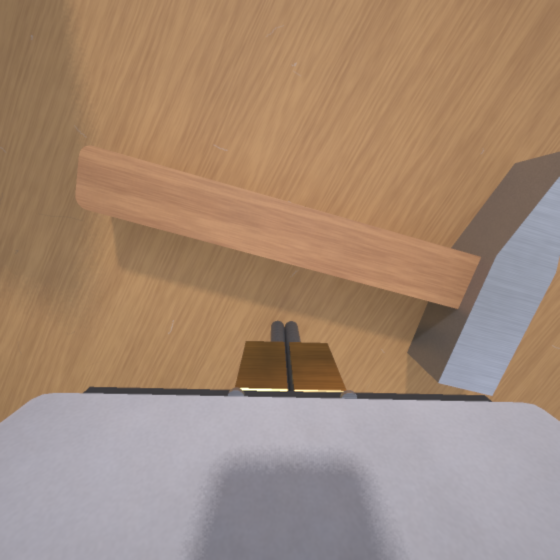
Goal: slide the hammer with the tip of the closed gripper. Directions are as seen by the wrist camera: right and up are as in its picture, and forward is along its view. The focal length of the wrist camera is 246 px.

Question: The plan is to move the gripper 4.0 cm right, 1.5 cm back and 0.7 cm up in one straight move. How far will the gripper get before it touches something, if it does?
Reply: All the way

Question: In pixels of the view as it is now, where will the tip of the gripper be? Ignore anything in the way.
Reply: [363, 328]

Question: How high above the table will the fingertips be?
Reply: 2.3 cm
